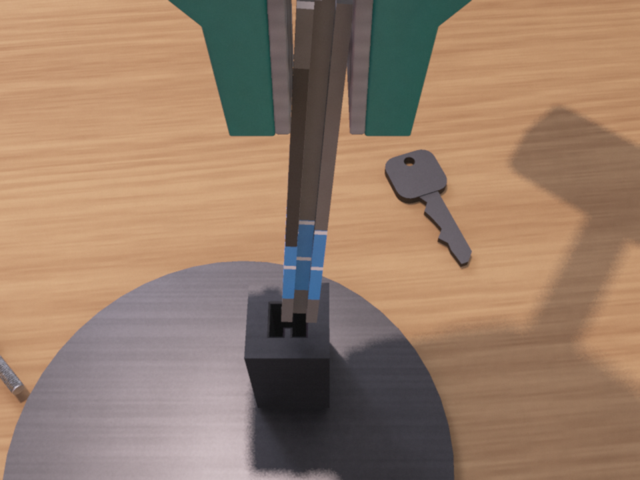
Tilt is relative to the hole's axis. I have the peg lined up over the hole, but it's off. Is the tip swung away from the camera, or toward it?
Toward the camera.

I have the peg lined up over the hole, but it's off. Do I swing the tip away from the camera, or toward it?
Away from the camera.

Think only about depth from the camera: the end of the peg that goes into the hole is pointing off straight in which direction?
Toward the camera

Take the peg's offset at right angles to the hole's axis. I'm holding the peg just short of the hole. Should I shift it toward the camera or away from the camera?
I should shift it away from the camera.

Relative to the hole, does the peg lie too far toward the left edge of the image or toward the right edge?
It lies too far toward the right edge.

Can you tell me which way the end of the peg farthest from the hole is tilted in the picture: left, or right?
Right

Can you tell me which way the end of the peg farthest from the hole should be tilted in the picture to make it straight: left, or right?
Left
